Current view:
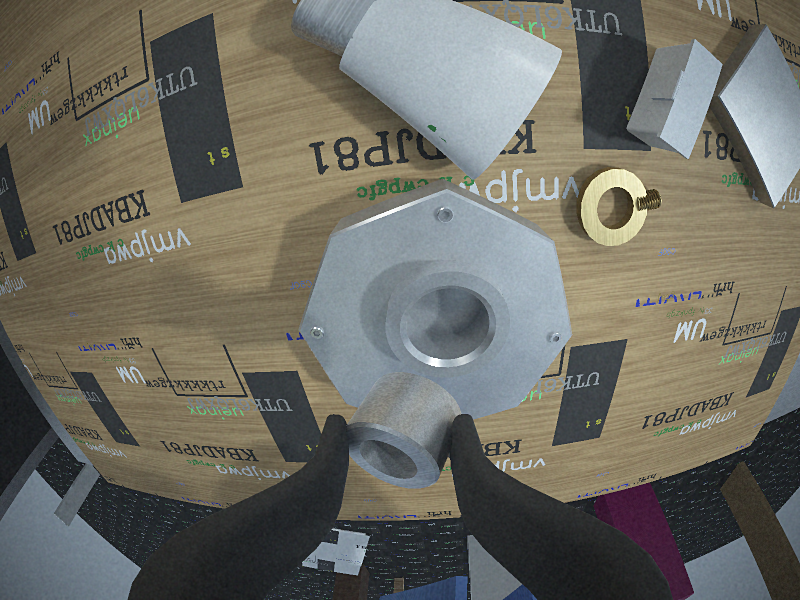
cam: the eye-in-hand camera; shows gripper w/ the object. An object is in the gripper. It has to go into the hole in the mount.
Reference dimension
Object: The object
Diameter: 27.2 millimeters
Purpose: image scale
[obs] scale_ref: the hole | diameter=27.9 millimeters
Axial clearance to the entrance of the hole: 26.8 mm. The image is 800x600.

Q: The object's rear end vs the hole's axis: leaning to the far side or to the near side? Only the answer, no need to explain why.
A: far side

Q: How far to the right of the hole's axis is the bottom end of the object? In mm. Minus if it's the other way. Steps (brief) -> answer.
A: Leading end at [415, 408], hole at [448, 329]
Gap along the axis ≈ 26.8 mm
Pushed straight in, it lands at [416, 352]
Its miss has a component of 33.3 px left
Scale that way ≈ 3.0 px/mm
Offset = 33.3 / 3.0 = 11.1 mm
=> -11.1

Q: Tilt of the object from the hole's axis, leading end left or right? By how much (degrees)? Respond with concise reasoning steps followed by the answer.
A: Leading end at [415, 408]
10 mm back along its center line: [401, 434]
If it were straight, that would be at [415, 434]
The difference has a component of 14.0 px left
At about 3.78 px/mm, that's 14.0 / 3.78 = 3.7 mm
Its rear end leans asin(3.7 / 10) = 22° that way, so its leading end points right
=> right, 22°

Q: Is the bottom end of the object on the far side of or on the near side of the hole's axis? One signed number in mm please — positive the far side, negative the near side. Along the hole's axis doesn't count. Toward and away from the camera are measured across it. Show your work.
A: Leading end at [415, 408], hole at [448, 329]
Gap along the axis ≈ 26.8 mm
Pushed straight in, it lands at [416, 352]
Its miss has a component of 21.3 px to the far side
Scale that way ≈ 2.46 px/mm
Offset = 21.3 / 2.46 = 8.7 mm
=> 8.7

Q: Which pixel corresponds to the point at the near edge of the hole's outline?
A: [447, 291]

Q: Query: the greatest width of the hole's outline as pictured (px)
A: 85 px

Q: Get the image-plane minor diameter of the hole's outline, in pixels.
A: 71 px

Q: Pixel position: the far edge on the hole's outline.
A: [449, 362]

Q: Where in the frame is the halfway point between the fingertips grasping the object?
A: [399, 440]

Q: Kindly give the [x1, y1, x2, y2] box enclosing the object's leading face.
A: [373, 372, 462, 438]

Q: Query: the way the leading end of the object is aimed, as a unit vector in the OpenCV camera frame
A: [0.40, -0.51, 0.76]

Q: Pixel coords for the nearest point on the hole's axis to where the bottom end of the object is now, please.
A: [455, 383]
